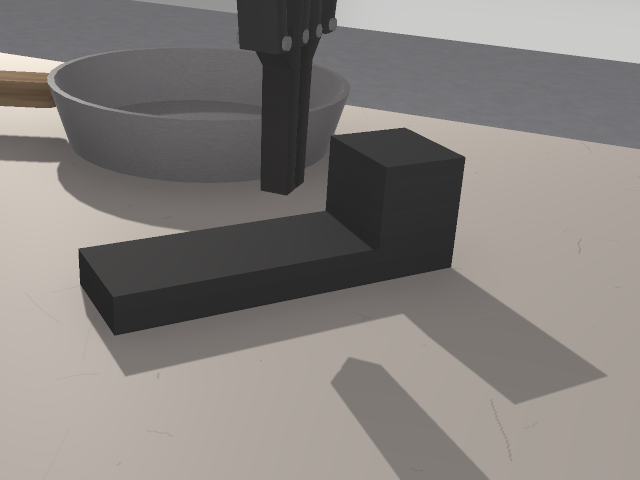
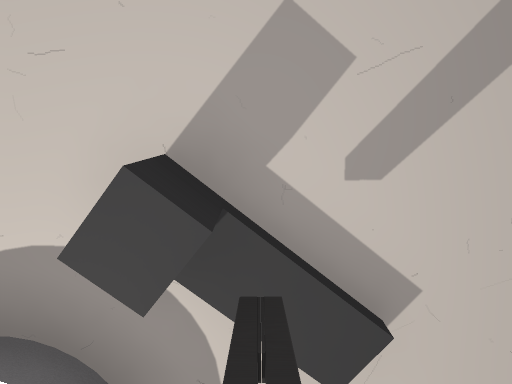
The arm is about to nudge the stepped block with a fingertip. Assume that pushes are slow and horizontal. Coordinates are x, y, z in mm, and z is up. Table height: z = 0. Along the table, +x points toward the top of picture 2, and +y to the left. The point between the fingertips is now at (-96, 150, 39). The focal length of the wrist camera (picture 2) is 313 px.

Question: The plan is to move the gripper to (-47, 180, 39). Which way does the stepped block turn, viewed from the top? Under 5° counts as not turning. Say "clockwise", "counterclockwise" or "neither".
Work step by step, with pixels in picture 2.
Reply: The push goes from (260, 308) to (178, 184).
In picture 2, it goes mostly up.
The center of mass is at (220, 262). Projected to the push's height, it's at (213, 287).
The push's line passes right of the center of mass.
Pushing up, right of the center of mass, turns it counterclockwise.
Answer: counterclockwise
